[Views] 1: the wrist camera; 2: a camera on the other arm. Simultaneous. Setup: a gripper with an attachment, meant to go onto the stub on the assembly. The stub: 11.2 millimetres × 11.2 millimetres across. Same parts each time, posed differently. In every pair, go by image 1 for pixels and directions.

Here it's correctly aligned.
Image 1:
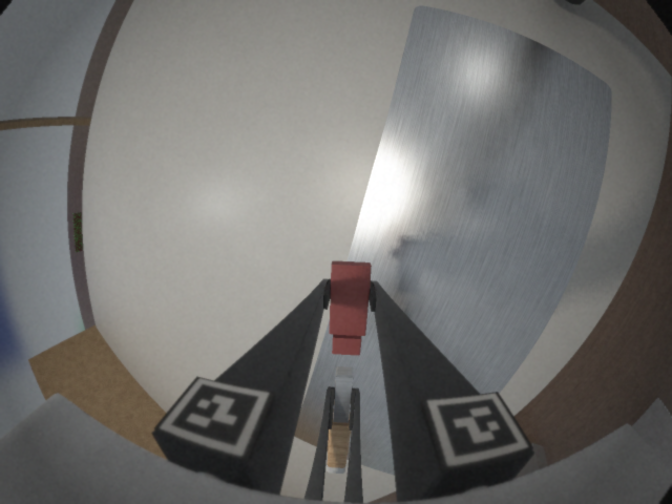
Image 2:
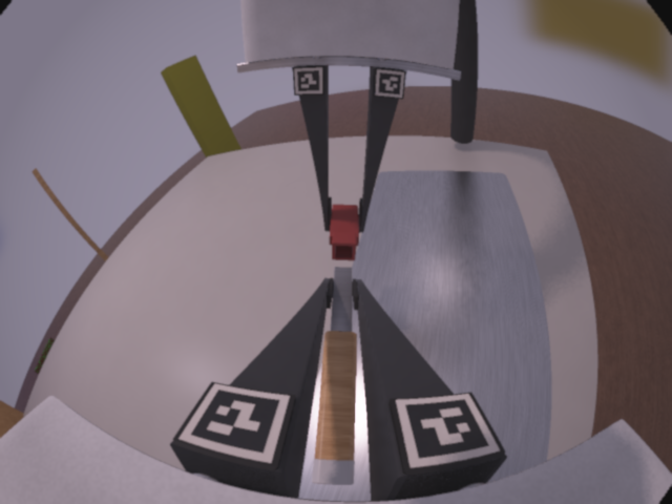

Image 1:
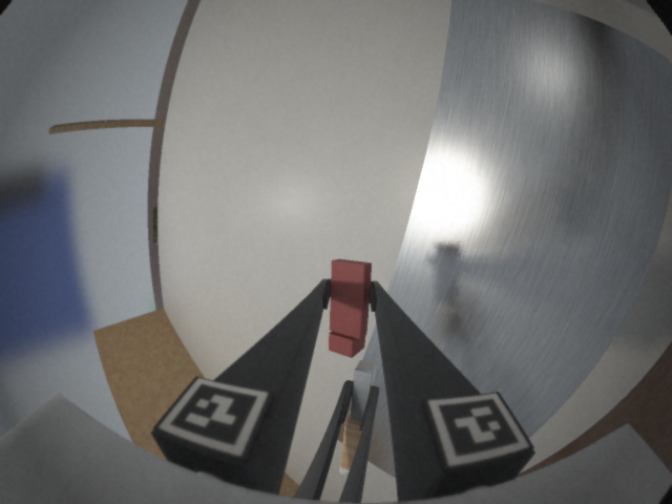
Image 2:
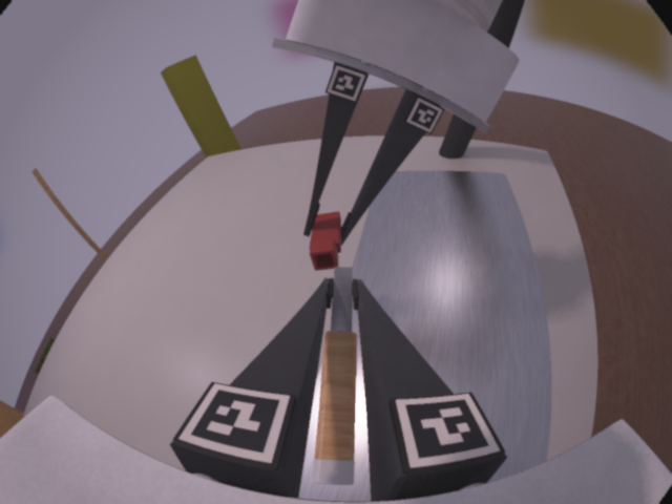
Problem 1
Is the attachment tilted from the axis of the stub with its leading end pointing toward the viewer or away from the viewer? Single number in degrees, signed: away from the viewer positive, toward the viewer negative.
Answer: -3
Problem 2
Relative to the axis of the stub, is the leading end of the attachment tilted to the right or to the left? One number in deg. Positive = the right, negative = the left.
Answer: 0
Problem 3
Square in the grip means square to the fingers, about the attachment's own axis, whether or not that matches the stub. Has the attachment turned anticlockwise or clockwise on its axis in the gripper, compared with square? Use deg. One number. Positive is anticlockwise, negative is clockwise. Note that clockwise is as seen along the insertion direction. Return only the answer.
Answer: -29
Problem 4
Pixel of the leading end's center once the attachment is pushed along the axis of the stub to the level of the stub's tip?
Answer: (346, 360)
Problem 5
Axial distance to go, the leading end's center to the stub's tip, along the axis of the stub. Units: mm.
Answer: 8.7 mm

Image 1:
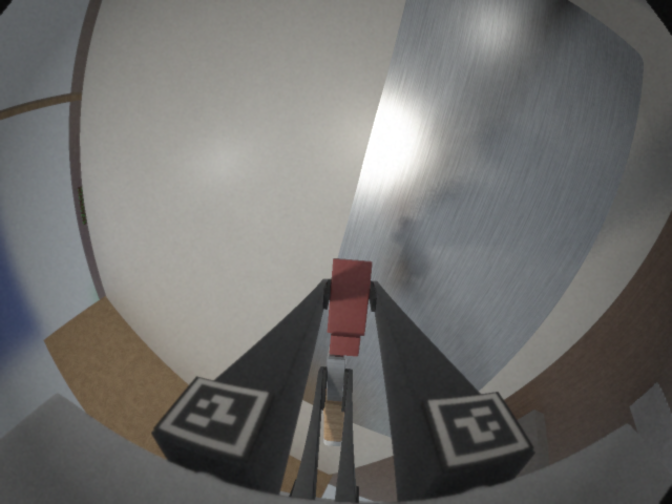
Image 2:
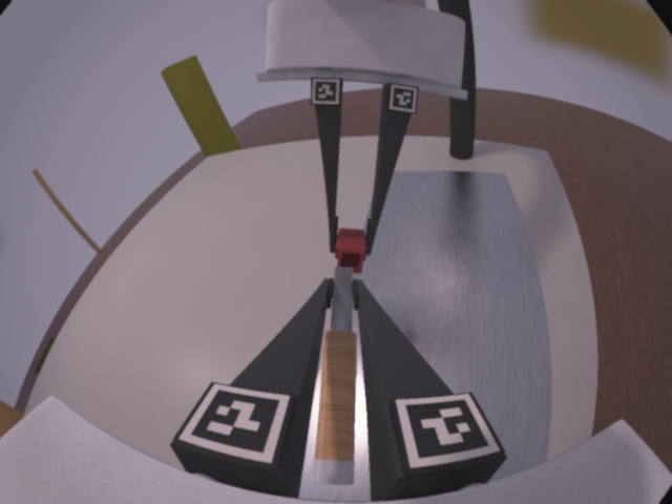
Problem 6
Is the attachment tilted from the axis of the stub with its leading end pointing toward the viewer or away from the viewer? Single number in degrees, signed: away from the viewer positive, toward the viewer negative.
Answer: -19
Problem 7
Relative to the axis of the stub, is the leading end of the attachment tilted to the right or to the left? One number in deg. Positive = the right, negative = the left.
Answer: -3
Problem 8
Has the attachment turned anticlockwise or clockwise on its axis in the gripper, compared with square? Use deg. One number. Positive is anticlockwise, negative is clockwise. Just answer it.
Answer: 0
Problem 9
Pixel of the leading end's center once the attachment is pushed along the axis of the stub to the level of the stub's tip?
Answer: (343, 356)
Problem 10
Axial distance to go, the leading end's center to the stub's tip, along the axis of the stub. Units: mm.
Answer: 5.6 mm
